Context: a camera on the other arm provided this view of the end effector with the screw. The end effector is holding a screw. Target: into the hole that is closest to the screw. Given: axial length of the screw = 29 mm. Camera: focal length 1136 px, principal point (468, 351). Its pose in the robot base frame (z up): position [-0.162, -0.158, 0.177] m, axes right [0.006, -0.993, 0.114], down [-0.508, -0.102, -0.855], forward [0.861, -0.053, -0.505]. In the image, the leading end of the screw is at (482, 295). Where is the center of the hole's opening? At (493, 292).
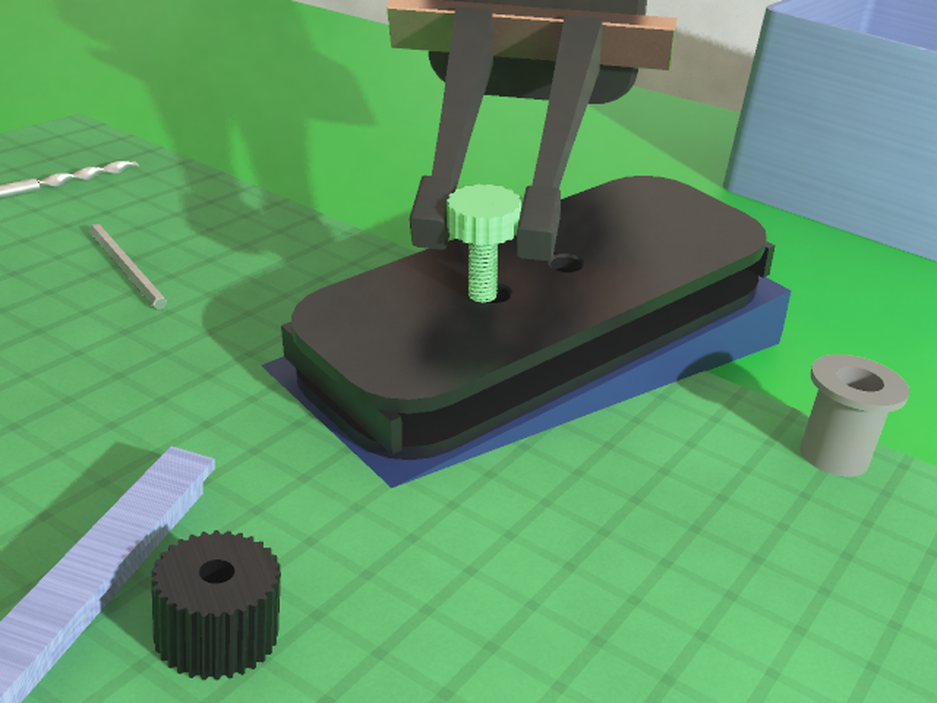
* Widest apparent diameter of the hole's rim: 33 px
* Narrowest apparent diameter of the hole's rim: 18 px
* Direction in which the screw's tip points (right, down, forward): [-0.01, 0.82, 0.57]
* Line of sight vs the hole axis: 58°
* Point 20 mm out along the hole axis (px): (495, 228)
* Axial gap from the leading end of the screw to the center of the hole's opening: 0.0 cm
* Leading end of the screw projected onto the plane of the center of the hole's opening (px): (482, 295)
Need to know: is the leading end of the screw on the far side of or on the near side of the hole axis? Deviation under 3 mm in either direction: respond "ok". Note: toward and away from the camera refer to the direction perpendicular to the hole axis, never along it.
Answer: ok
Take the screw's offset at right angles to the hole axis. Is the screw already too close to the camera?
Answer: Yes
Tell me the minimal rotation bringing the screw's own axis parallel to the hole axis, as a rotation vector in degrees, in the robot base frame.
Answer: [0, 0, 0]
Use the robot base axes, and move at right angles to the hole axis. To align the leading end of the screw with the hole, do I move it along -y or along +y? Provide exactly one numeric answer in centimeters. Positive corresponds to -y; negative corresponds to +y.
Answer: 0.3
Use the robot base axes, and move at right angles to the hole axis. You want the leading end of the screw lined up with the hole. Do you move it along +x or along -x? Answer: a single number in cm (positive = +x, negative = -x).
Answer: 0.2
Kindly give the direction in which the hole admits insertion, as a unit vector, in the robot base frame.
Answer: [0.08, -0.10, -0.99]
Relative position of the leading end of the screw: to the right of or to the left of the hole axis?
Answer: Left
